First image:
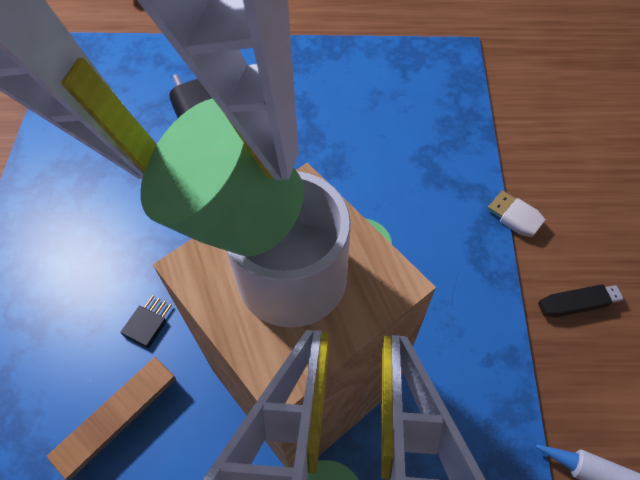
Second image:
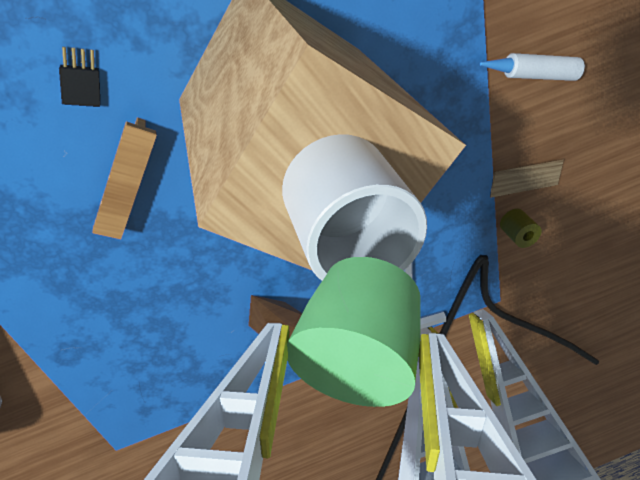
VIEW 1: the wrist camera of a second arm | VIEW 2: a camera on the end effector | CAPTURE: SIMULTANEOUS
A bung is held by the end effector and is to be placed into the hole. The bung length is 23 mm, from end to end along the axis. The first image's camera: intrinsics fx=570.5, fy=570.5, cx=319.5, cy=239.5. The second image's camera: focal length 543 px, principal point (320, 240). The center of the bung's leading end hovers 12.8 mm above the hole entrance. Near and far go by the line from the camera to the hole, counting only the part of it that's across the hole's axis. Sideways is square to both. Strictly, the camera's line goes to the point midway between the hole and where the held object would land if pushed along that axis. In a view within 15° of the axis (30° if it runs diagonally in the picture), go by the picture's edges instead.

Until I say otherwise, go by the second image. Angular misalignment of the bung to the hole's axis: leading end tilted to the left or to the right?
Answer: Right

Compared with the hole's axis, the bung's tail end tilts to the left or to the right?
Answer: Left

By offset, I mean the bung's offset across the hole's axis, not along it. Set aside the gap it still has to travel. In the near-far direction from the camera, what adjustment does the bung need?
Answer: Move it nearer the camera.

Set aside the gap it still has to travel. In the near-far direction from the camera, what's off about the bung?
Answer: It's too far from the camera.
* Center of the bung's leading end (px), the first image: (262, 209)
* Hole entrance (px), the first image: (285, 221)
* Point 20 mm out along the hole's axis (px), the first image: (280, 174)
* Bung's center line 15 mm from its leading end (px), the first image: (217, 177)
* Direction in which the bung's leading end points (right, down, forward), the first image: [0.56, 0.40, 0.73]
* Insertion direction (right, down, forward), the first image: [0.01, 0.50, 0.86]
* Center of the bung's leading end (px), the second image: (372, 290)
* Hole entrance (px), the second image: (368, 241)
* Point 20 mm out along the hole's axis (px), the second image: (397, 290)
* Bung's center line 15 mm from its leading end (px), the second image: (357, 340)
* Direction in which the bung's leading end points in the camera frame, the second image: [0.29, -0.68, 0.67]
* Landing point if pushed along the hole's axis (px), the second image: (356, 260)
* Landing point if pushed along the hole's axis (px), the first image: (267, 237)

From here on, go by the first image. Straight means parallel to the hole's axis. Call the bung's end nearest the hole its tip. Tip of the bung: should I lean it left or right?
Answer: Left.
